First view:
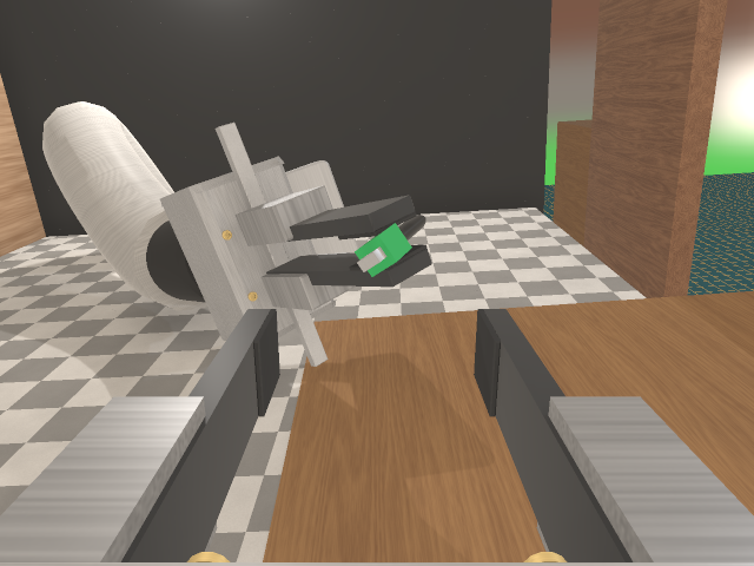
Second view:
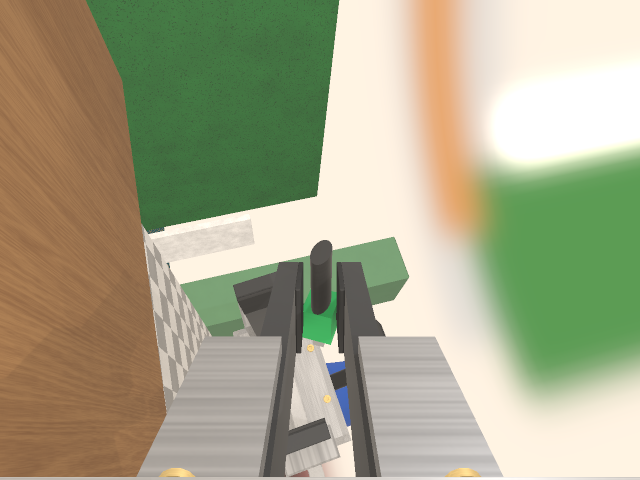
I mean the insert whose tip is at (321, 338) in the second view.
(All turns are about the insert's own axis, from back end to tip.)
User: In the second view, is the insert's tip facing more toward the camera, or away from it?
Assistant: away
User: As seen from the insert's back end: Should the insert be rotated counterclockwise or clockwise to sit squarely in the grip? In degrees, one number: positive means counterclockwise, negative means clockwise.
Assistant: 18
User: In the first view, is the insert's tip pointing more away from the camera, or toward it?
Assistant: toward
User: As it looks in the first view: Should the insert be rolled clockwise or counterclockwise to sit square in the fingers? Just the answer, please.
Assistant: clockwise
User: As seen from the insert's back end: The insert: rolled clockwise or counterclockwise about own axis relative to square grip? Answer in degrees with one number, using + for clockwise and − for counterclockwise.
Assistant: 18
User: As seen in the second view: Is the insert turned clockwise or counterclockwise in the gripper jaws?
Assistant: clockwise
